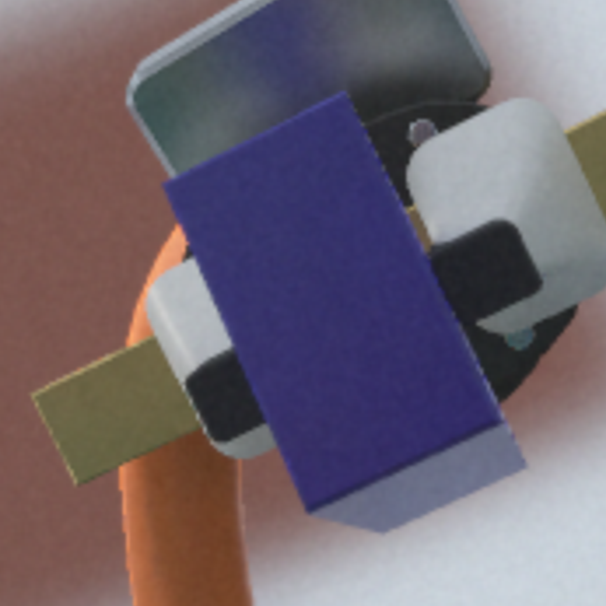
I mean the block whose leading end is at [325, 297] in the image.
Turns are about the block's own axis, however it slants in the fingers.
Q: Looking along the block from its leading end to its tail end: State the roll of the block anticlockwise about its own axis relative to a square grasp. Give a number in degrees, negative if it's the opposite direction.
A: 0.0
